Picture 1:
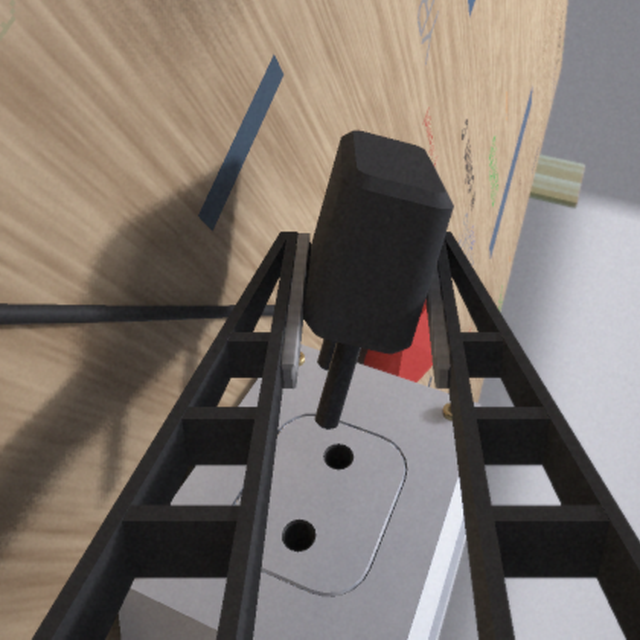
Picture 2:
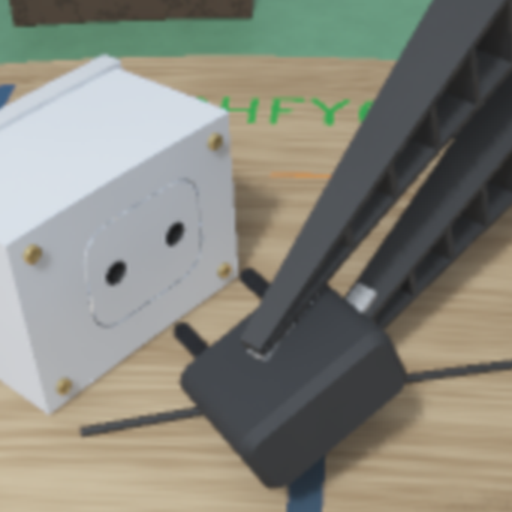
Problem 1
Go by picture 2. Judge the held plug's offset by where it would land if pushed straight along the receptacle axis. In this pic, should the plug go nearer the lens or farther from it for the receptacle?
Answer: Farther
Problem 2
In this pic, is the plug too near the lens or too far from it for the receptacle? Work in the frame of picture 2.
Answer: Too near
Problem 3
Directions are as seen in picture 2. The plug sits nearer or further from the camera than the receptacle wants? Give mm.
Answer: Nearer, 1 mm.
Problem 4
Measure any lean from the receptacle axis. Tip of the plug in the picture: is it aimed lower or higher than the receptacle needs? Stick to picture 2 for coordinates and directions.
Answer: higher
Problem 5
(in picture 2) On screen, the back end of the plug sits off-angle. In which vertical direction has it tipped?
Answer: Down
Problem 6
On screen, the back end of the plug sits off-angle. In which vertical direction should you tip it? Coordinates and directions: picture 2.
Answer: Up
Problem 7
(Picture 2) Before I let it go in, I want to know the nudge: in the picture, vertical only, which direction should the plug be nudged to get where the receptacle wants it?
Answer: Up
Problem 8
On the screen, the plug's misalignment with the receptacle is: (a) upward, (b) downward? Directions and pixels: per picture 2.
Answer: (b) downward
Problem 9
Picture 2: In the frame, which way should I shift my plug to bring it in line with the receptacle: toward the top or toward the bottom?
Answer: top
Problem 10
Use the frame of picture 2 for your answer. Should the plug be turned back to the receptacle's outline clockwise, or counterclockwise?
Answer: clockwise
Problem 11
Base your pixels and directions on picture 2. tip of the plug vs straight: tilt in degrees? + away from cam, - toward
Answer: +16°
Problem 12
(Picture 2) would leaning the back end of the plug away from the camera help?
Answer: yes
